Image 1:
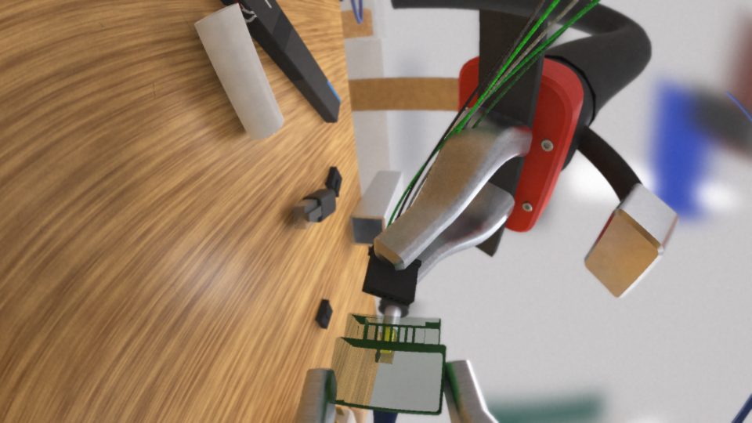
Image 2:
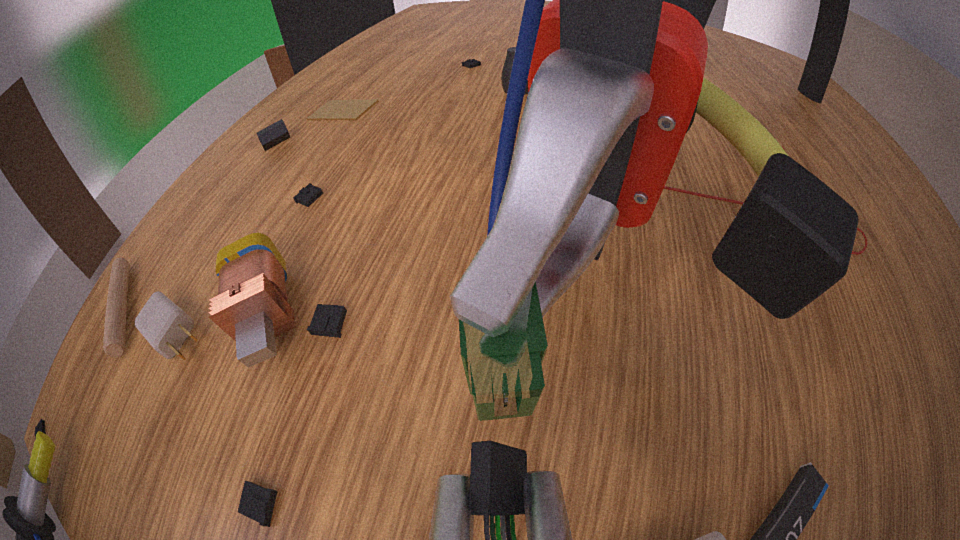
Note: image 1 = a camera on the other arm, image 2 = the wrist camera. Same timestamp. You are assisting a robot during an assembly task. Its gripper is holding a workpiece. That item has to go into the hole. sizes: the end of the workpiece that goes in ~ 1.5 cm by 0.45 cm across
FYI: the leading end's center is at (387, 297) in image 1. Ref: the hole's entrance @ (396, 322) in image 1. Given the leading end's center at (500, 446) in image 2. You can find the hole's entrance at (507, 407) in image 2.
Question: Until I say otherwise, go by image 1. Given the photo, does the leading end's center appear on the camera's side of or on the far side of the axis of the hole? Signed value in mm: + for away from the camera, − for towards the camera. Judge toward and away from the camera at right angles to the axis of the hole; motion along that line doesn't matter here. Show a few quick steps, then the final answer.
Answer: Image 1: leading end at (387, 297), hole at (396, 322)
Image 2: leading end at (500, 446), hole at (507, 407)
Let g be the gap along the axis, d the offset away from image 1's camera, and s the offset to the right in image 1
s ≈ -3.0 mm
In image 1 it looks 6.9 mm out along the axis: 0.97 g - 0.24 d = 6.9
In image 2 it looks -2.2 mm across the axis (right is positive): -1.0 d - 0.09 s = -2.2
Solving: g = 7.7 mm, d = 2.5 mm
Answer: 2.5
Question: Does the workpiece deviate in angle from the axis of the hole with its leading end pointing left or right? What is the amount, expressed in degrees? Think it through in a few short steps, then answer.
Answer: Leading end at (387, 297)
10 mm back along its center line: (393, 268)
If it were straight, that would be at (391, 266)
The difference has a component of 1.9 px right
At about 3.27 px/mm, that's 1.9 / 3.27 = 0.6 mm
Its tail end leans asin(0.6 / 10) = 3° that way, so its leading end points left
Answer: Left, 3 degrees
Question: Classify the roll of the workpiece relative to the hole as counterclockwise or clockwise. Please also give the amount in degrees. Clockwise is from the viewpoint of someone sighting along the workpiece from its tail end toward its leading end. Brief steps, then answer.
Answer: Across its leading end, its midline runs from (364, 289) to (410, 304)
Matched to the hole, that would run from (362, 294) to (413, 299)
So it's rolled about 31° counterclockwise
Answer: Counterclockwise, 31 degrees
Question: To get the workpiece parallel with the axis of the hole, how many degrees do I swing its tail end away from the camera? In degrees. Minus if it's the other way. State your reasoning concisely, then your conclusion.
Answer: Leading end at (387, 297)
10 mm back along its center line: (393, 268)
If it were straight, that would be at (391, 266)
The difference has a component of 1.4 px away from the camera
At about 1.38 px/mm, that's 1.4 / 1.38 = 1.0 mm
Its tail end leans asin(1.0 / 10) = 6° that way, so its leading end points towards the camera
Answer: -6
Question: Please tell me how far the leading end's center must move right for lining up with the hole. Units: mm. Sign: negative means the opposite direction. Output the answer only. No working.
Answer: 3.0
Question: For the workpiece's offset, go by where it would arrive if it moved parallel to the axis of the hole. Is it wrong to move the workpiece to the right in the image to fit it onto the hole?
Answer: No
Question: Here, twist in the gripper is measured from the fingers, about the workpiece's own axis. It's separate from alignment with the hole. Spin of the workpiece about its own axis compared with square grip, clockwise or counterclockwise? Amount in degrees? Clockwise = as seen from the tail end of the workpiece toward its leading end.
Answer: Counterclockwise, 31 degrees
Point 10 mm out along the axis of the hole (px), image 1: (399, 288)
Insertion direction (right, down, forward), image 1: [-0.12, 0.80, -0.59]
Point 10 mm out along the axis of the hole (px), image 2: (512, 454)
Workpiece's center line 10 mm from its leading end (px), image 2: (500, 492)
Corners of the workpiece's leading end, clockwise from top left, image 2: (471, 441), (490, 439), (526, 450), (509, 451)
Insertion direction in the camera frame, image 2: [-0.08, -0.81, 0.58]
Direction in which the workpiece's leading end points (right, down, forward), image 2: [0.03, -0.79, 0.62]
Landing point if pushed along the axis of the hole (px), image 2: (497, 411)
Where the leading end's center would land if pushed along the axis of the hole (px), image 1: (384, 323)
